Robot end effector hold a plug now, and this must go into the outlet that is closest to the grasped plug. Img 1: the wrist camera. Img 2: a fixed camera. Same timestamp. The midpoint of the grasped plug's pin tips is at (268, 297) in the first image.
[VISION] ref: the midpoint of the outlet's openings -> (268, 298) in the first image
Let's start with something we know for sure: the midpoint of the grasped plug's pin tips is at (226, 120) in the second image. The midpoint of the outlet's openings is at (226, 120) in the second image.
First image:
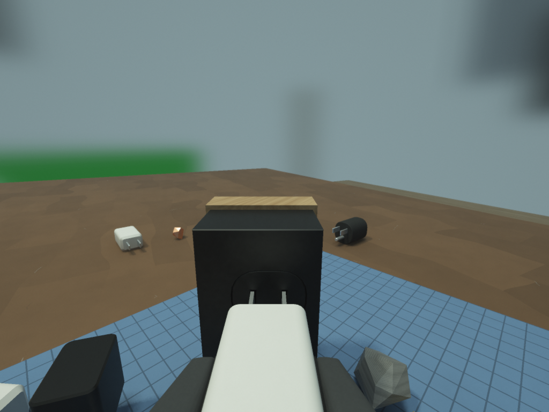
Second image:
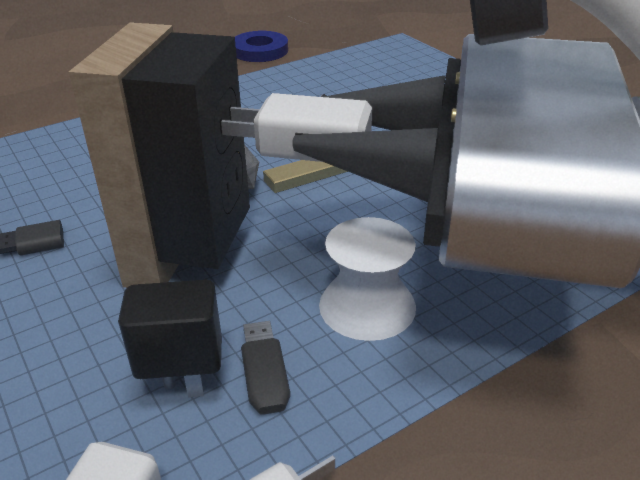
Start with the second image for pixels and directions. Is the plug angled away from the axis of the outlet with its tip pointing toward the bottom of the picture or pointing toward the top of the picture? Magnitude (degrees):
0 deg
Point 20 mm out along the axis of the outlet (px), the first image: (267, 333)
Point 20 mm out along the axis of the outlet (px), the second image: (270, 124)
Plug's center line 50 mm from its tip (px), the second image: (339, 130)
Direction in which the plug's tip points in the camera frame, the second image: [-0.98, -0.11, 0.17]
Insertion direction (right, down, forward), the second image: [-0.98, -0.12, 0.17]
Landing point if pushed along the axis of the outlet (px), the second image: (226, 120)
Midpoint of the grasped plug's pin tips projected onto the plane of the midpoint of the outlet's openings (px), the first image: (268, 297)
